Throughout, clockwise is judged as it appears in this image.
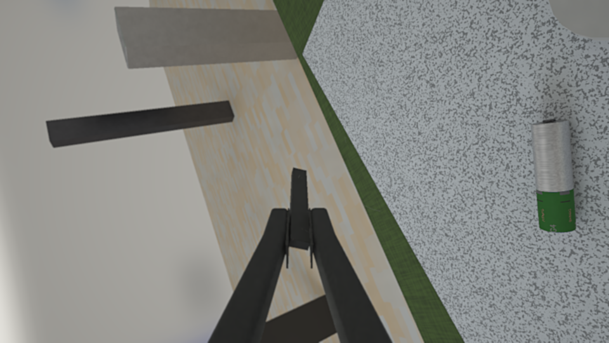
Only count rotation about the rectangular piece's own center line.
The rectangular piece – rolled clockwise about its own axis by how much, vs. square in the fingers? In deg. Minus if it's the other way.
15

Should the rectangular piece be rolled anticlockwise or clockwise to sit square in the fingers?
Anticlockwise
